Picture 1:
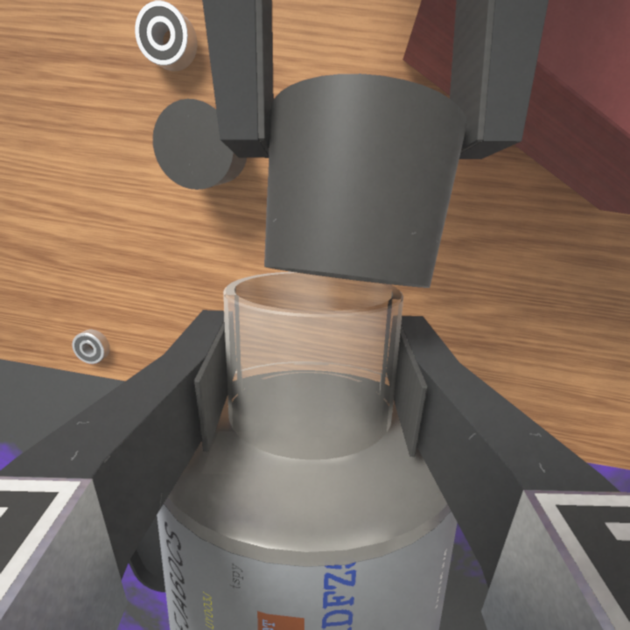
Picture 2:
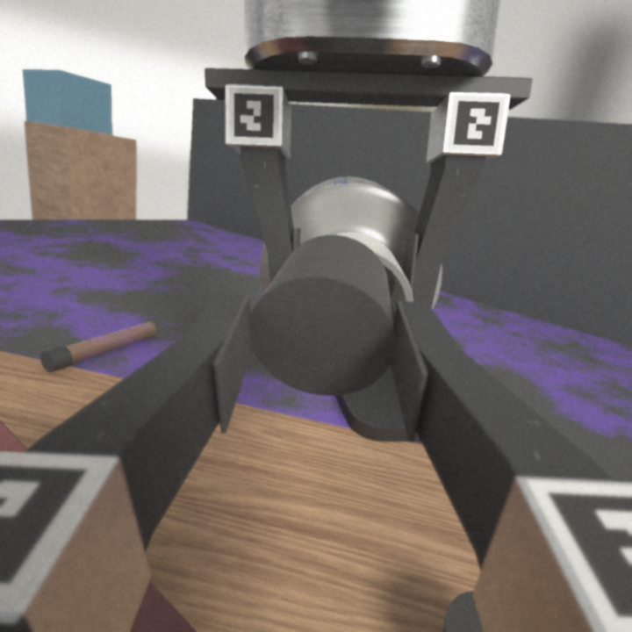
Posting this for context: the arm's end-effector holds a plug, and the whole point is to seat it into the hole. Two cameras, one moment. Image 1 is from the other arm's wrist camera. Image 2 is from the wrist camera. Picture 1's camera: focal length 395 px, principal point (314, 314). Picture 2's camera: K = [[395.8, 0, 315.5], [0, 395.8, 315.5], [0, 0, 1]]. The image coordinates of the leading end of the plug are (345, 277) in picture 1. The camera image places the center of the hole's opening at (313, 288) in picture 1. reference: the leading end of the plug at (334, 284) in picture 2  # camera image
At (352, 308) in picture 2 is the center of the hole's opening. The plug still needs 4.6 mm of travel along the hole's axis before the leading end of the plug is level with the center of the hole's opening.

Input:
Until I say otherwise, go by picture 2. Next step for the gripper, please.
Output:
Tilt the plug's back end 7° to the right and 12° nearer to the camera, pivoting on its leading end. Move the plug 5 mm to the right and 10 mm further from the camera. Then slide it straight in.
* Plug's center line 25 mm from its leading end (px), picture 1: (363, 145)
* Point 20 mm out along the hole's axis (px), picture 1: (316, 193)
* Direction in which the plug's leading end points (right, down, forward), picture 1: [-0.13, 0.99, 0.08]
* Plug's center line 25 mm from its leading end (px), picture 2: (322, 333)
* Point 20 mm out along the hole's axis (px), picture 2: (354, 334)
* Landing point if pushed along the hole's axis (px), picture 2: (334, 280)
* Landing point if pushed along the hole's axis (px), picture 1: (344, 300)
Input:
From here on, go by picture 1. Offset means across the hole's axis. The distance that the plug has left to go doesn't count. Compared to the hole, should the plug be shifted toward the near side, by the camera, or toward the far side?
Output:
Toward the far side, 9 mm.
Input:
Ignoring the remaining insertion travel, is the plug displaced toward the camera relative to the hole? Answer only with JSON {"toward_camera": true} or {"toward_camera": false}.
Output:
{"toward_camera": true}
